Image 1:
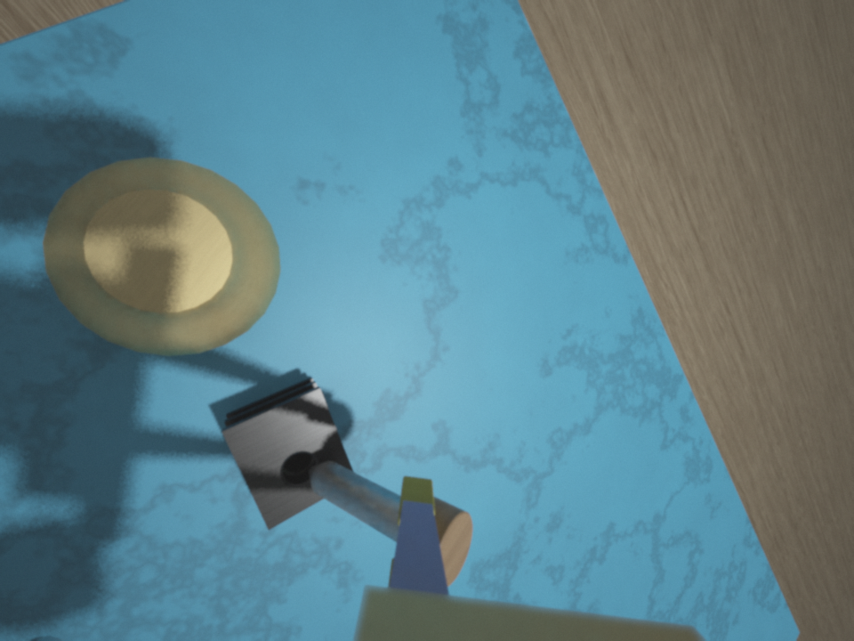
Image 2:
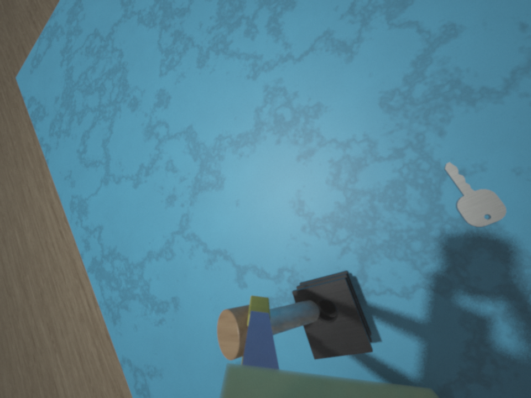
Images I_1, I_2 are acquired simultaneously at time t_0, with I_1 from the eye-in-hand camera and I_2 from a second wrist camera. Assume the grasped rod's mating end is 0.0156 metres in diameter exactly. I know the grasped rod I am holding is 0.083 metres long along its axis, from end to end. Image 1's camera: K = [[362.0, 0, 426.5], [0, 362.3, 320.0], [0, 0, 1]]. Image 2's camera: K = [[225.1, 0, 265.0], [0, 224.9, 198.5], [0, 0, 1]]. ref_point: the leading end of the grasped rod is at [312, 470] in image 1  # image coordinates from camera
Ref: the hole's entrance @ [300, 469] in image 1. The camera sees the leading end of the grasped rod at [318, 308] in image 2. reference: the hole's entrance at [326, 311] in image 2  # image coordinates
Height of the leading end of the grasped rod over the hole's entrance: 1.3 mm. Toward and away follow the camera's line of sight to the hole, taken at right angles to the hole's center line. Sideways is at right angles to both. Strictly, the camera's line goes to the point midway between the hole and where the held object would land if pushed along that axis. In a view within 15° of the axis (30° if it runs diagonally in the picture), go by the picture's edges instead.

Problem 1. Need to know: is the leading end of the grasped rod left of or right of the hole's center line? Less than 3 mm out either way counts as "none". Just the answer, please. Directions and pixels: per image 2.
Left
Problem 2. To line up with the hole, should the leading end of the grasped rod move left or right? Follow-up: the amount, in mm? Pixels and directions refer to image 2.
6.0 mm right
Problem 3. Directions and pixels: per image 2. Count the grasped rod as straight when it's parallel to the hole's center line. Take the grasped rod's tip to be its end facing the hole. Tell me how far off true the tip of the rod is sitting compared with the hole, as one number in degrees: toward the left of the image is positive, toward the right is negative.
-28°
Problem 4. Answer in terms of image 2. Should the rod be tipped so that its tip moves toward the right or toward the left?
Its tip should move toward the left.
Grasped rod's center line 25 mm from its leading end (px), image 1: [347, 489]
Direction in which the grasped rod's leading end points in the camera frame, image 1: [-0.81, -0.11, 0.58]
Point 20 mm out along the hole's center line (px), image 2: [322, 321]
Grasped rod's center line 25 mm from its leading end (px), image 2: [296, 314]
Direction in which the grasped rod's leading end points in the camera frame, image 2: [0.78, 0.12, 0.61]
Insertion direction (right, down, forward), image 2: [0.39, 0.07, 0.92]
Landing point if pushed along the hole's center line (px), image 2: [318, 308]
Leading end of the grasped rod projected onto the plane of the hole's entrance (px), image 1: [312, 469]
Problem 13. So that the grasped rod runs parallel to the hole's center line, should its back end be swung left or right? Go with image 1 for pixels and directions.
Left
